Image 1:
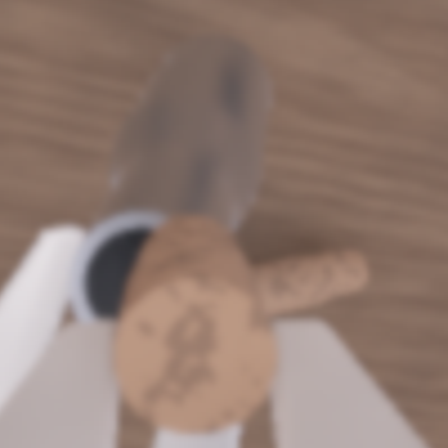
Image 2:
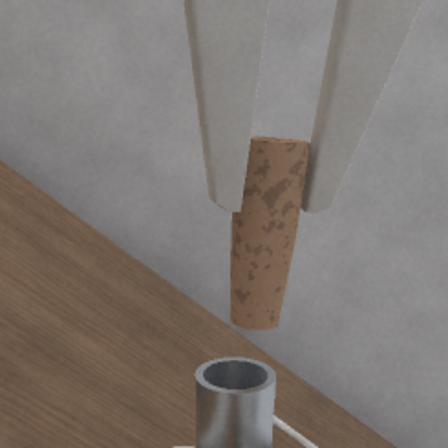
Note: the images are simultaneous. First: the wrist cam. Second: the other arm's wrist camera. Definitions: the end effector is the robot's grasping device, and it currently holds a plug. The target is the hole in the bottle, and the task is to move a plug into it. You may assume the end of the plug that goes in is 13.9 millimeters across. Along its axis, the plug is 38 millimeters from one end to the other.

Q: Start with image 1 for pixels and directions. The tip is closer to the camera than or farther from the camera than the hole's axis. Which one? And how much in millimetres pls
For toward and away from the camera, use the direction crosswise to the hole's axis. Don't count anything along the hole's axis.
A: 7.5 mm closer
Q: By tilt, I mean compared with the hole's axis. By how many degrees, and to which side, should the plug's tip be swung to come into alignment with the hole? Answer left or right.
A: 4 degrees, right
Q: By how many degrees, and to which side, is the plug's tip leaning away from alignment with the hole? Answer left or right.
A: 4 degrees, left
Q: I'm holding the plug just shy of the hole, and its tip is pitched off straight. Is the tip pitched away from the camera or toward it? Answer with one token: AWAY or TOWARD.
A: AWAY
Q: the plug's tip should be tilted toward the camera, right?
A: yes
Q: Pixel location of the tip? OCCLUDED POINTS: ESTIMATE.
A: (190, 261)
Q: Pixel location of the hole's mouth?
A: (143, 286)
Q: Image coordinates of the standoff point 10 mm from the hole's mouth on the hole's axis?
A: (135, 310)
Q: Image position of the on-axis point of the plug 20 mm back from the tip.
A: (192, 306)
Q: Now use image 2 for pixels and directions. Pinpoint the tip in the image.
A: (254, 322)
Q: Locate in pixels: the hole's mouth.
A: (235, 374)
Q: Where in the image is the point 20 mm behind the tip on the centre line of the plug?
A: (263, 231)
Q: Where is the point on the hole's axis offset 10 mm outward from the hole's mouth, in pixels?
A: (236, 333)
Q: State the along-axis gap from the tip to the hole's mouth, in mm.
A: 9.5
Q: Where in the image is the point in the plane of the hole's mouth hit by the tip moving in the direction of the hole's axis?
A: (252, 360)
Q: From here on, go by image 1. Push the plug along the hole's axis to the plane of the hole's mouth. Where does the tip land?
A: (196, 239)
